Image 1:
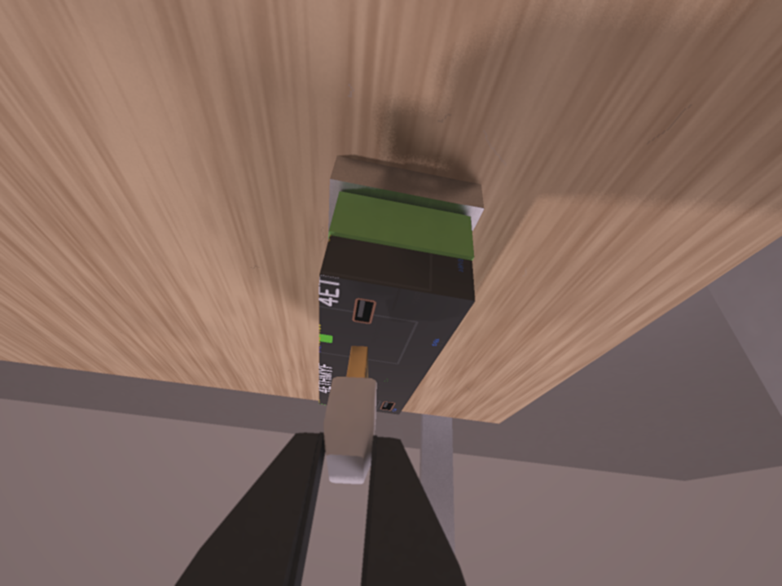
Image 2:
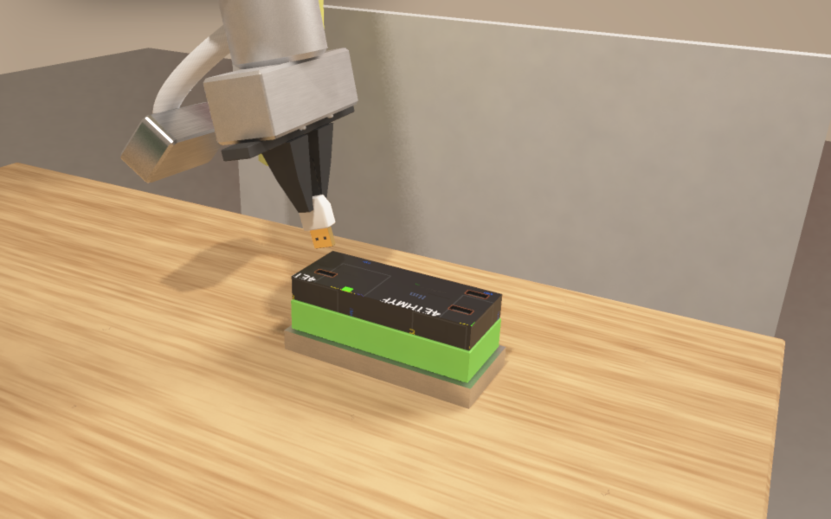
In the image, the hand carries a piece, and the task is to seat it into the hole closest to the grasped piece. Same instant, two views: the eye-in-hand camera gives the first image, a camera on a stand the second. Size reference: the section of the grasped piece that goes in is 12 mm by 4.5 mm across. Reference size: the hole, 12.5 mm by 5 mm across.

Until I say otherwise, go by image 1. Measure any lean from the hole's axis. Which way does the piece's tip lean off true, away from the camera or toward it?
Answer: Away
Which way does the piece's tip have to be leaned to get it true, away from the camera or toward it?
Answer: Toward
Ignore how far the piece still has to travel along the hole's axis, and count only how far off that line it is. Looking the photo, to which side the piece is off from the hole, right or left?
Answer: Right
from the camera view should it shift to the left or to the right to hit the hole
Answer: to the left
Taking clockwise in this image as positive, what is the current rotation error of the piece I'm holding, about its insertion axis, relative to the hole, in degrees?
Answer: -8.4°
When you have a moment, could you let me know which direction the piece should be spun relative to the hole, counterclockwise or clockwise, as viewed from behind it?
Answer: Clockwise
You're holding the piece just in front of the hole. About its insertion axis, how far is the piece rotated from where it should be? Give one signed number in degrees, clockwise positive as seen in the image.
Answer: -8.4°
